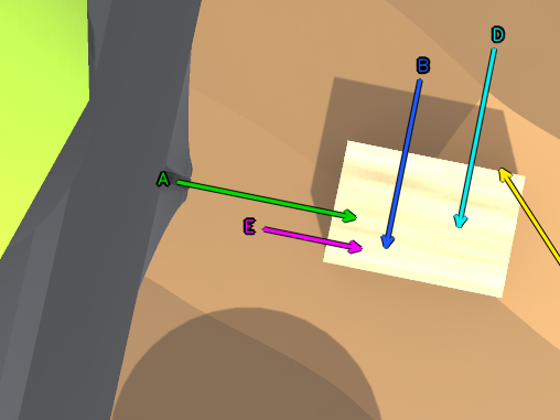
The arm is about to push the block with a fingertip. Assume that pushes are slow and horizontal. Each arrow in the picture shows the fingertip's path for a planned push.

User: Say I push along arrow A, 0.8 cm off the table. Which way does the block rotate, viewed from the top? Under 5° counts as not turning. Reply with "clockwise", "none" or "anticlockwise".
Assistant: none
